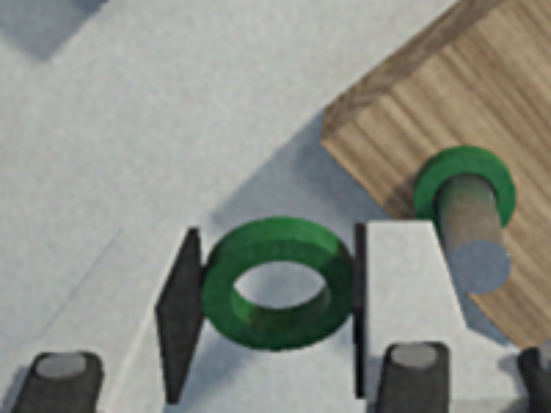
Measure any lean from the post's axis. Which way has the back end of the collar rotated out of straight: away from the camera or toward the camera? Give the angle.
Away from the camera, 10°
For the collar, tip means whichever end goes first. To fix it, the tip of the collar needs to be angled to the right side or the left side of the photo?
It needs to be angled to the right side.
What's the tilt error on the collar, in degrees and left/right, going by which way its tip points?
5° left
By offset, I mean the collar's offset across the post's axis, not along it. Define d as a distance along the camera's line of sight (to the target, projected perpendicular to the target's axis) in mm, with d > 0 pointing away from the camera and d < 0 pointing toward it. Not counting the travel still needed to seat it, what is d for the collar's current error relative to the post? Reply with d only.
-19.4
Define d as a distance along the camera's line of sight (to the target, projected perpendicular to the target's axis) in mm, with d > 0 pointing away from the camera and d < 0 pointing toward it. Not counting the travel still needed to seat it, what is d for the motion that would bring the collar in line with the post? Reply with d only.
19.4
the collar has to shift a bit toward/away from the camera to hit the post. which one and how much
away, 19.4 mm
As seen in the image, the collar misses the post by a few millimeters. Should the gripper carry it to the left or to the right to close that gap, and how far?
To the right, 32.8 mm
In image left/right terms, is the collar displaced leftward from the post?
Yes
